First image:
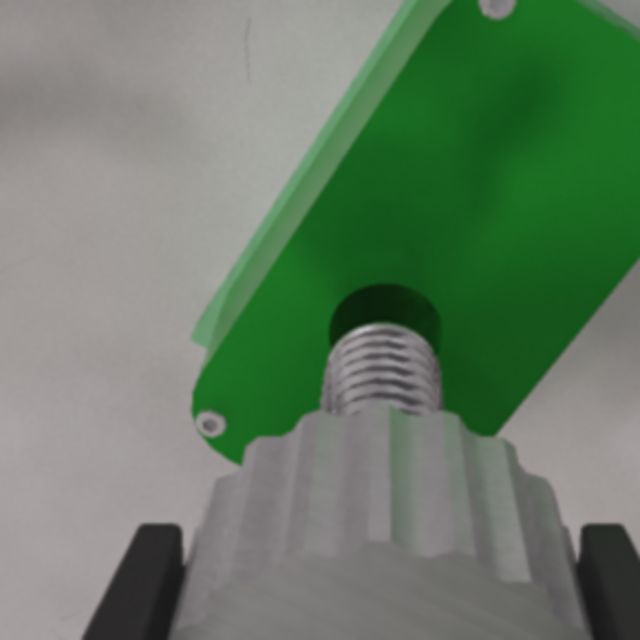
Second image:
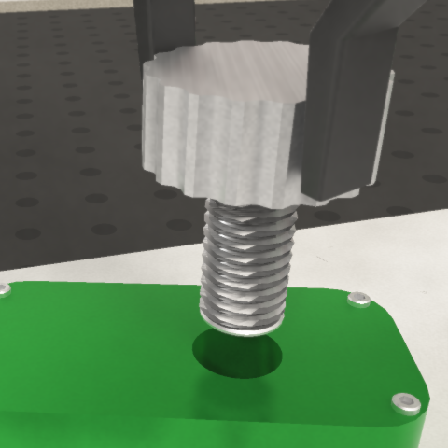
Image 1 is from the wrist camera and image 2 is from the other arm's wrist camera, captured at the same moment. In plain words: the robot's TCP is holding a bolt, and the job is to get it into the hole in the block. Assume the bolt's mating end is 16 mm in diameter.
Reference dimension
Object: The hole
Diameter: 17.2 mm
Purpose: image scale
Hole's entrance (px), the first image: (385, 334)
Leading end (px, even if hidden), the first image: (382, 369)
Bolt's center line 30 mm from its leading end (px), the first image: (381, 552)
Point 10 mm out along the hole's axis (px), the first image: (386, 376)
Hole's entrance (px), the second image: (236, 350)
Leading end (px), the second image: (240, 314)
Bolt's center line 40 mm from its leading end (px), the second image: (260, 107)
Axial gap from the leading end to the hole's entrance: 8.7 mm
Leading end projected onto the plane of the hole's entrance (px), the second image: (237, 352)
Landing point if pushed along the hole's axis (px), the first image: (382, 332)
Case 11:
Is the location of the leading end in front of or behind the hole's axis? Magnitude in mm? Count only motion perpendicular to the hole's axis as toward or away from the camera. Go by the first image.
In front, 0.2 mm
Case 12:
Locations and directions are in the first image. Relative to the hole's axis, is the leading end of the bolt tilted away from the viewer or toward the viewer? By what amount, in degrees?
0°
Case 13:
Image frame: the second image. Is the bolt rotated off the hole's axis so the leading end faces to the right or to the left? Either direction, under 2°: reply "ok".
ok
